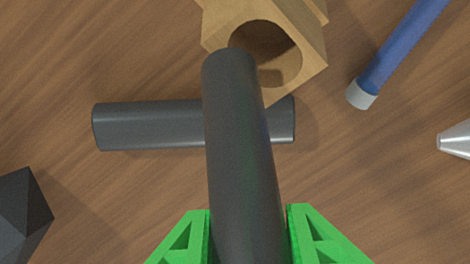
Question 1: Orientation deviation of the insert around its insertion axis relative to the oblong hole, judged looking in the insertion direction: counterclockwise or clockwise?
clockwise

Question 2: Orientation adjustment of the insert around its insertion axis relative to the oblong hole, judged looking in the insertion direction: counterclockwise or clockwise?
counterclockwise

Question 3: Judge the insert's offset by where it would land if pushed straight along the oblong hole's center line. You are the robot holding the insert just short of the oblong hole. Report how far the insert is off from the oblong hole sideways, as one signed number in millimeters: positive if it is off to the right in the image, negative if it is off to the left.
-10.0 mm

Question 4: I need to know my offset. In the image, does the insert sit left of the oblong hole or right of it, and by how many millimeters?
Left of it, 10.0 mm

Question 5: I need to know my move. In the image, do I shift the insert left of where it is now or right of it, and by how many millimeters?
Right of it, 10.0 mm

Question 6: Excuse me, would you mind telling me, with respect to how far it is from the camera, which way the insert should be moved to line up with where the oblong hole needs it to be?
Nearer the camera

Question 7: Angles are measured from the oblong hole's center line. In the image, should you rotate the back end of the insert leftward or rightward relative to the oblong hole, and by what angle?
Leftward, 4.4°

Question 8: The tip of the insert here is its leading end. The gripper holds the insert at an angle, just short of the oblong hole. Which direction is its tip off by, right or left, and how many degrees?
Left, 4.4 degrees
